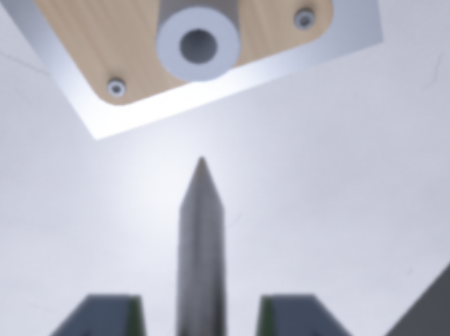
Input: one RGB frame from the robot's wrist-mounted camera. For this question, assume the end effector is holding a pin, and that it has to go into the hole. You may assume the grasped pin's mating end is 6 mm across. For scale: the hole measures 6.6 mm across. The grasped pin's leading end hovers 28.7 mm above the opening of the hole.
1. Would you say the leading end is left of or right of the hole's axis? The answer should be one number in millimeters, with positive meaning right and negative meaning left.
+0.6
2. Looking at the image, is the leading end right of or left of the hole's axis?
right
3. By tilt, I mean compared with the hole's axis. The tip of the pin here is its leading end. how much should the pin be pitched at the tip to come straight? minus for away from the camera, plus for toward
-7°
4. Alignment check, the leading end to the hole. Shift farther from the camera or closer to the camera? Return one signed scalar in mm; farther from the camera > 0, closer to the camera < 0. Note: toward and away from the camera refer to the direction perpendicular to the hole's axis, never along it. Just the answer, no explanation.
+0.3
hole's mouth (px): [198, 47]
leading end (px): [202, 158]
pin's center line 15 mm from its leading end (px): [201, 250]
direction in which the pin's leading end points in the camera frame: [0.00, -0.85, 0.52]
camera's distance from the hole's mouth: 9.8 cm
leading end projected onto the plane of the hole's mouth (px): [202, 45]
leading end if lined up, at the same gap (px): [197, 160]
